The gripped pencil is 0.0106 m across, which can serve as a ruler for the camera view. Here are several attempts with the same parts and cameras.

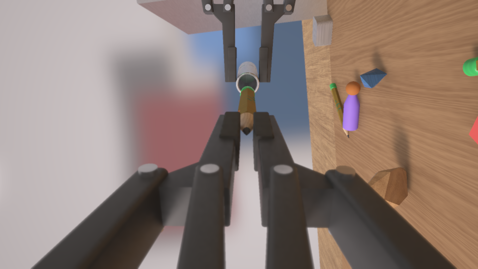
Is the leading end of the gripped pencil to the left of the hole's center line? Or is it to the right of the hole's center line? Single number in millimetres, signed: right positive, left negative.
0

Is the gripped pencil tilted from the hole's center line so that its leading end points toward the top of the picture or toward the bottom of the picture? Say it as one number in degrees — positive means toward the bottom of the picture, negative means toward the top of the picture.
4
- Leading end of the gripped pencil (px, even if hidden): [247, 92]
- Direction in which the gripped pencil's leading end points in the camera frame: [0.02, -0.27, 0.96]

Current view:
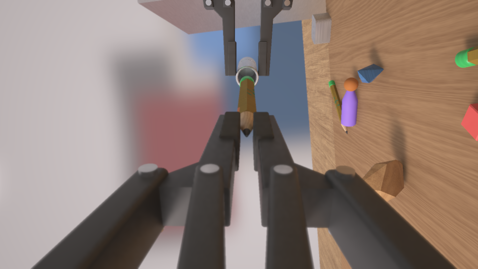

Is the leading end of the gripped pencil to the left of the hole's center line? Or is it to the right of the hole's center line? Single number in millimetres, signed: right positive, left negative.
0

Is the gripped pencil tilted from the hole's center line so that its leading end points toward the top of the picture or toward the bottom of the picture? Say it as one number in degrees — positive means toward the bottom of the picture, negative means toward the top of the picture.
0
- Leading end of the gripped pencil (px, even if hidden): [247, 82]
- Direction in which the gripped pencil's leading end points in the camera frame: [0.01, -0.34, 0.94]

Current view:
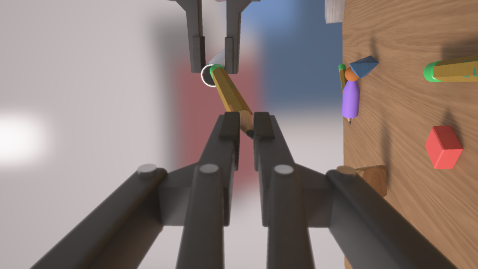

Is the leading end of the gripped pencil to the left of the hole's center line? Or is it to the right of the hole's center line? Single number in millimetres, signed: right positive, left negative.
7
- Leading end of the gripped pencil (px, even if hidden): [216, 70]
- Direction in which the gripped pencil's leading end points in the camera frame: [-0.21, -0.42, 0.88]

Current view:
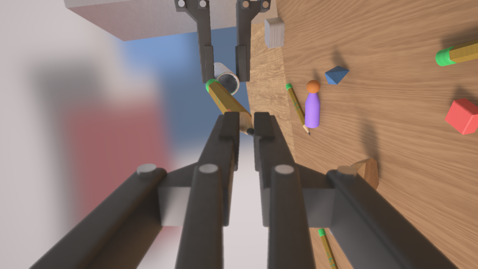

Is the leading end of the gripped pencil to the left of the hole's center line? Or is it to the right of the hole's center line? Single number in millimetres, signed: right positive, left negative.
-12
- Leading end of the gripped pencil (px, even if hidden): [212, 85]
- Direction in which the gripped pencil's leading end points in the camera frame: [-0.24, -0.32, 0.92]

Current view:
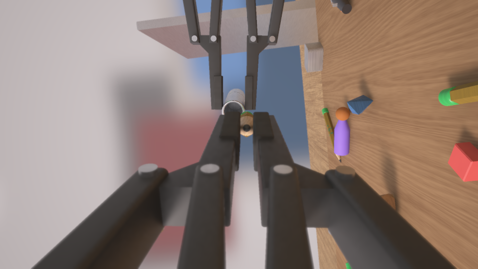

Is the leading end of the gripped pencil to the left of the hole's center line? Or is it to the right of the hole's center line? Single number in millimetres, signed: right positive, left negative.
11

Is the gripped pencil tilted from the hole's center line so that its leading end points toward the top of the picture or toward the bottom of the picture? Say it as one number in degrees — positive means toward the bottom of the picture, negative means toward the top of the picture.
11
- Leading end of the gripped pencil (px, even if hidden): [246, 118]
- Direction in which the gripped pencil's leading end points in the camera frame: [0.01, -0.08, 1.00]

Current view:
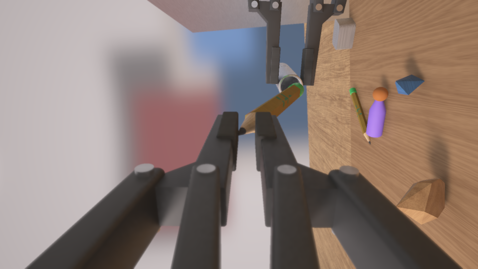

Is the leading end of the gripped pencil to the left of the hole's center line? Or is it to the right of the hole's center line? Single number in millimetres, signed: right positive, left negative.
3

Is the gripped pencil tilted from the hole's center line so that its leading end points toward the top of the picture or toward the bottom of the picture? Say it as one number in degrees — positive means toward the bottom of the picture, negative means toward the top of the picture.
2
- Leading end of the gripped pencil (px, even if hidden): [296, 89]
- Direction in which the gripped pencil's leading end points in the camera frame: [0.37, -0.28, 0.88]
